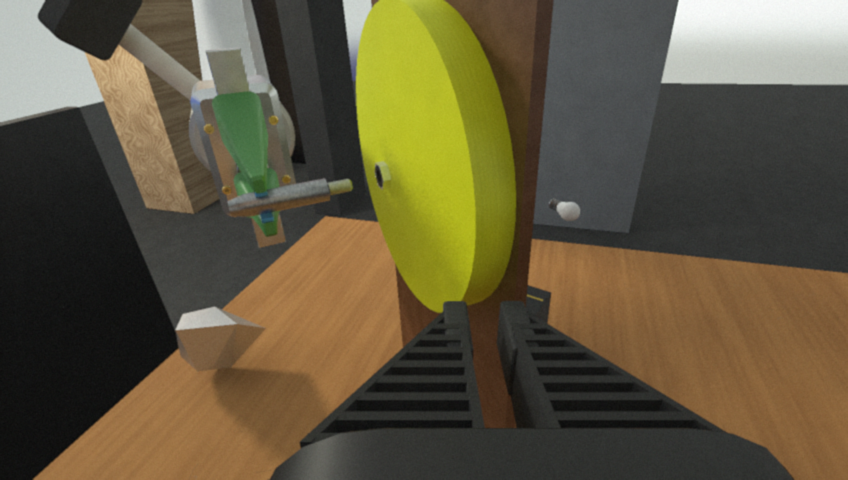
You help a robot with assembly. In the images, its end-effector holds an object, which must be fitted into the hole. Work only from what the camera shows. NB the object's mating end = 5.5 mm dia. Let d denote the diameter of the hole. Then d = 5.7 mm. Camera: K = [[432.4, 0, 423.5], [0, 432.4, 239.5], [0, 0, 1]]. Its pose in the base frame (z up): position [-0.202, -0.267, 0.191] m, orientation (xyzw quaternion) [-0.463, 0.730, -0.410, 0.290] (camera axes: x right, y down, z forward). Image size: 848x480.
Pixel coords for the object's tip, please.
[351, 184]

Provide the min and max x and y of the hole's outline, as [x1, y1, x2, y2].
[376, 170, 381, 182]

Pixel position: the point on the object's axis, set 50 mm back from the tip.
[232, 208]

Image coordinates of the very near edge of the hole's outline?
[380, 176]

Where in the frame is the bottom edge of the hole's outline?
[380, 182]

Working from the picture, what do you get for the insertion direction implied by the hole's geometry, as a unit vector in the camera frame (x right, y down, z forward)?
[0.91, -0.23, 0.33]

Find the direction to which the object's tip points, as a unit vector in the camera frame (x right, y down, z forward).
[0.91, -0.23, 0.33]

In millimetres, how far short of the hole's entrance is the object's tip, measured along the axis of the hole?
11.8 mm

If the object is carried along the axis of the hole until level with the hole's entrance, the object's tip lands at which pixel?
[376, 179]

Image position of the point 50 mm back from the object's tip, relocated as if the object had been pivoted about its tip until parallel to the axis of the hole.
[232, 208]

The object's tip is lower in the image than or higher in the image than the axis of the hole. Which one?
Lower

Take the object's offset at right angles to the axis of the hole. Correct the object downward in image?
No

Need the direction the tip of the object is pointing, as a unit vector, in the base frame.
[0.00, -1.00, 0.00]

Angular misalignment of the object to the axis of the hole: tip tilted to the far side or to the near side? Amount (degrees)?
0°

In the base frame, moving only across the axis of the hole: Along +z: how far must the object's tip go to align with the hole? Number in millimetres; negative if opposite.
3.1

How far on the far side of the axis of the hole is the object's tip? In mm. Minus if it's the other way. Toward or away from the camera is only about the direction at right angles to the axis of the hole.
5.5

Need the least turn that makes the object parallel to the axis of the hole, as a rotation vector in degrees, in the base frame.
[0, 0, 0]
